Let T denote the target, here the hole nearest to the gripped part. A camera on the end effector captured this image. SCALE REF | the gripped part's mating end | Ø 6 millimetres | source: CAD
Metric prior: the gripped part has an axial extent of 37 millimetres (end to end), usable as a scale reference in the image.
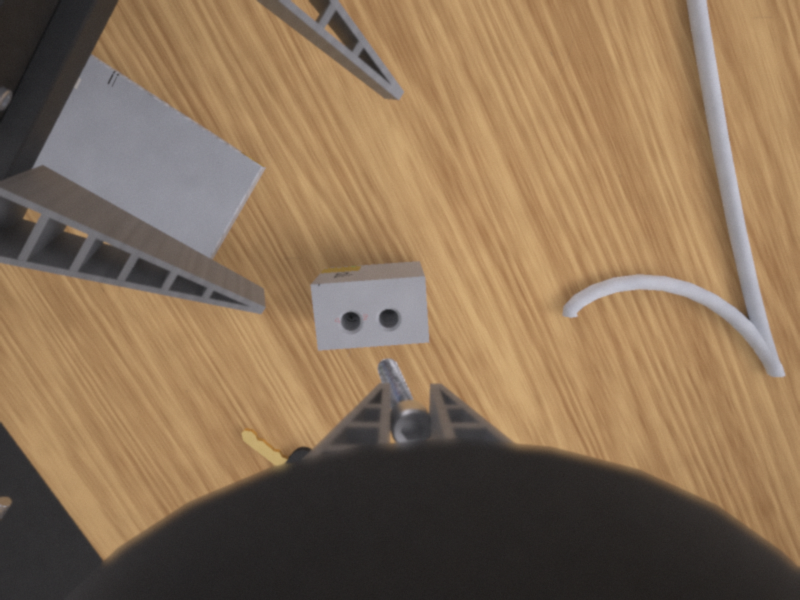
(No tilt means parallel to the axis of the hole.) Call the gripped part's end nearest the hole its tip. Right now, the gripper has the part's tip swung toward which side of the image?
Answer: Left
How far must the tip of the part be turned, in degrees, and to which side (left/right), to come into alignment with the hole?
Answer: 9 degrees, right
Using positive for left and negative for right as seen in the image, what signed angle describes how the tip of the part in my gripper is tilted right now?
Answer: 9°
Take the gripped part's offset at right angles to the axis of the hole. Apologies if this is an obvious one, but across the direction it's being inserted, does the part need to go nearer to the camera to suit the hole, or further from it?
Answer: nearer
